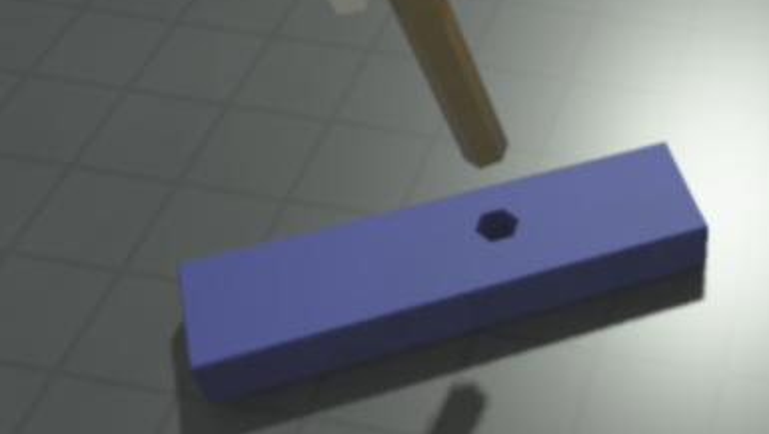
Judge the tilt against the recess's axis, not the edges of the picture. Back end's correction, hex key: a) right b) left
a
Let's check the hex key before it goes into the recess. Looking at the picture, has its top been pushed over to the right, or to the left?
Left
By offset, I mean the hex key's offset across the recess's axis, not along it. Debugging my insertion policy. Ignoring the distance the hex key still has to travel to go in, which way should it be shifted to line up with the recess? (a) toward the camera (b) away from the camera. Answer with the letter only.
b
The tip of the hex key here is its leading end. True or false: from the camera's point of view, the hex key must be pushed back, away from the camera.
True
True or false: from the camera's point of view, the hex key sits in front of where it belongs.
True
